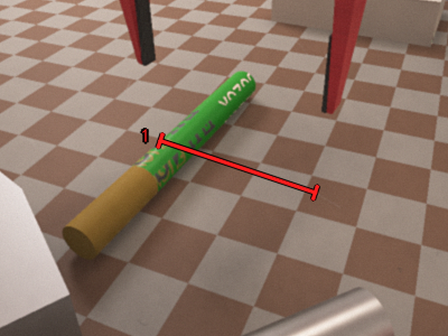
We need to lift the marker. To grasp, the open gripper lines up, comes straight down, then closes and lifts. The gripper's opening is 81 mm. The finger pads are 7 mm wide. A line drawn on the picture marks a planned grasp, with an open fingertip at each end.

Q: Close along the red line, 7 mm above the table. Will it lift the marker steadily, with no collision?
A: Yes
